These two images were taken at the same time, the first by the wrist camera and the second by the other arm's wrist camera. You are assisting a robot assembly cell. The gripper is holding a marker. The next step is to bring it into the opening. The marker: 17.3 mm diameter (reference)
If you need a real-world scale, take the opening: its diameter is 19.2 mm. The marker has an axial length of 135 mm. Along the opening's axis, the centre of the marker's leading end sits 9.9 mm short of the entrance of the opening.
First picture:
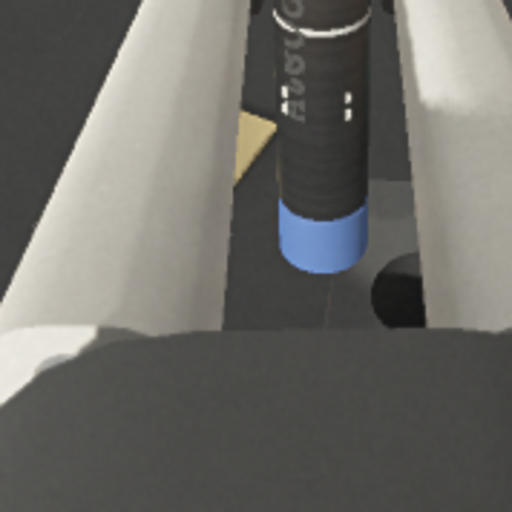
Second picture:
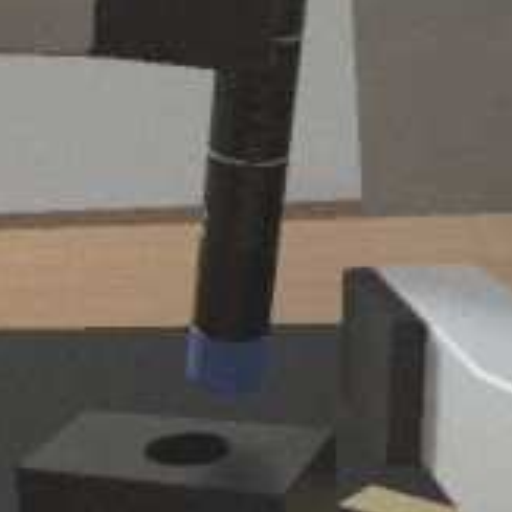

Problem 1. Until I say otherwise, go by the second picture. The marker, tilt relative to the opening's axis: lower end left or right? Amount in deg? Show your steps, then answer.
Lower end at (225, 378)
50 mm back along its center line: (246, 170)
If it were straight, that would be at (208, 162)
The difference has a component of 36.4 px right
At about 4.68 px/mm, that's 36.4 / 4.68 = 7.8 mm
Its rear end leans asin(7.8 / 50) = 9° that way, so its lower end points left
So: 9 degrees left

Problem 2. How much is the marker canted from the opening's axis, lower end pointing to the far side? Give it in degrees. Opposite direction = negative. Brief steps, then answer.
If it were straight, the marker would be seen about 71° from end-on
It's seen about 63° from end-on
Its rear end leans 71 - 63 = 8° to the near side, so its lower end points to the far side
So: +8

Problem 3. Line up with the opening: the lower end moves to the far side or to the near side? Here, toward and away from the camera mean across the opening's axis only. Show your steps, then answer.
The second picture: lower end at (225, 378), opening at (187, 448)
The first picture: lower end at (323, 245), opening at (419, 293)
Let g be the gap along the axis, d the offset away from the second picture's camera, and s the offset to the right in the second picture
s ≈ 9.6 mm
In the second picture it looks 15.1 mm out along the axis: 0.93 g + 0.38 d - 0.01 s = 15.1
In the first picture it looks -17.6 mm across the axis (right is positive): -0.98 d - 0.21 s = -17.6
Solving: g = 9.8 mm, d = 15.9 mm
So: near side

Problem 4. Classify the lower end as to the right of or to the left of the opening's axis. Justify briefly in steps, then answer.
Lower end at (225, 378), opening at (187, 448)
Gap along the axis ≈ 9.9 mm
Pushed straight in, it lands at (228, 419)
Its miss has a component of 43.1 px right
Scale that way ≈ 4.51 px/mm
Offset = 43.1 / 4.51 = 9.6 mm
So: right
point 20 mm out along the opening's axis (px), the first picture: (412, 229)
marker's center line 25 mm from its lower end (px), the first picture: (323, 141)
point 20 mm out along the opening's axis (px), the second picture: (180, 361)
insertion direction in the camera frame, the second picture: [0.11, 0.97, 0.24]
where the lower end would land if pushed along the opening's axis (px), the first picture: (329, 275)
